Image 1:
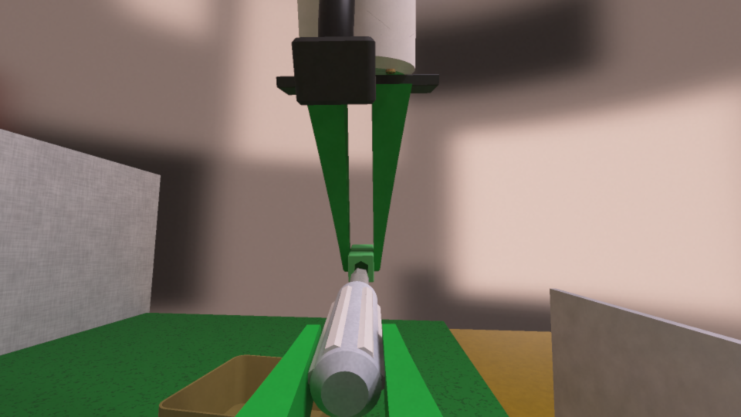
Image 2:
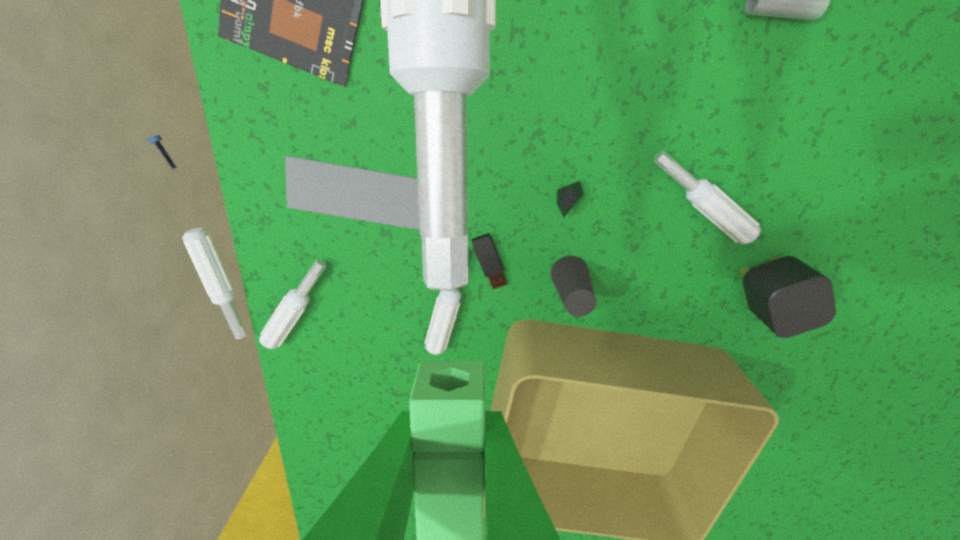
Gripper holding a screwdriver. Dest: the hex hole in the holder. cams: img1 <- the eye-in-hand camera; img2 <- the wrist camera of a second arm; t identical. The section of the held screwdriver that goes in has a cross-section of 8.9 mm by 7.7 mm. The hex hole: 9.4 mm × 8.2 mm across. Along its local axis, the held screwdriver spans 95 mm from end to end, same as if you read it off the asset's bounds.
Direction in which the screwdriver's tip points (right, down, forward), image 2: [0.00, 0.96, 0.29]
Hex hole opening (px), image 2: x=449, y=379
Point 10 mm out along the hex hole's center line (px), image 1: x=360, y=273
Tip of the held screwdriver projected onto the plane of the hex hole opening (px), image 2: x=447, y=383
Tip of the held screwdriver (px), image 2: x=445, y=284

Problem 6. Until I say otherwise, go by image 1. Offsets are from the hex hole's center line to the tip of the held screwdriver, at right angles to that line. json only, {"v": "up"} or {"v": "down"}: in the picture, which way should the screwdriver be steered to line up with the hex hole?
{"v": "down"}

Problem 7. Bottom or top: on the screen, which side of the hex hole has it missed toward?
top
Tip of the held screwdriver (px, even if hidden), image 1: x=360, y=276

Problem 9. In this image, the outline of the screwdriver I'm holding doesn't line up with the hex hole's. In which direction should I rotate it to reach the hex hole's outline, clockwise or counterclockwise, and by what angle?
Clockwise, 17°.
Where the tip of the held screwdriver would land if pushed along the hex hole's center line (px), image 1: x=361, y=265
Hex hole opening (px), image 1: x=360, y=268
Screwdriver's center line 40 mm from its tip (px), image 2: x=439, y=55
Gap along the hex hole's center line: 21.7 mm
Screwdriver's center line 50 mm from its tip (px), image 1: x=355, y=314

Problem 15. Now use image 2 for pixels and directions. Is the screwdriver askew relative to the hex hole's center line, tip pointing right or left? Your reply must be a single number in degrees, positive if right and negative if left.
0
